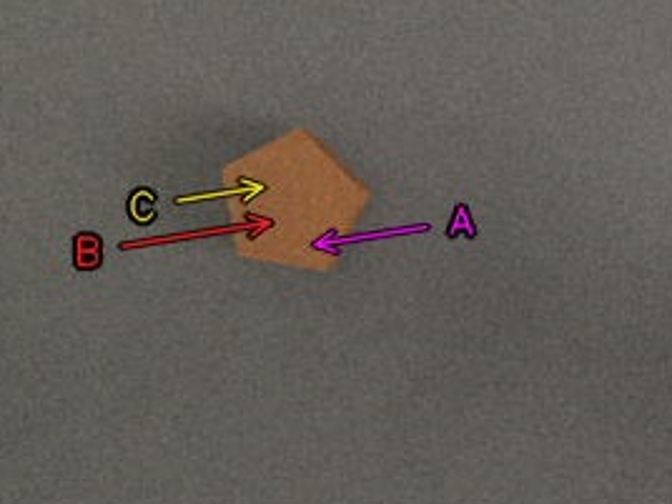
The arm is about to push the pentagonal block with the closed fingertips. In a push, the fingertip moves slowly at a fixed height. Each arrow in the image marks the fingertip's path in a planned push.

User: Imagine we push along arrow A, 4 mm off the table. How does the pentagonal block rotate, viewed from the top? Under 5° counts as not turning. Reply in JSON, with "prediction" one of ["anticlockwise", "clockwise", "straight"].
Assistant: {"prediction": "clockwise"}
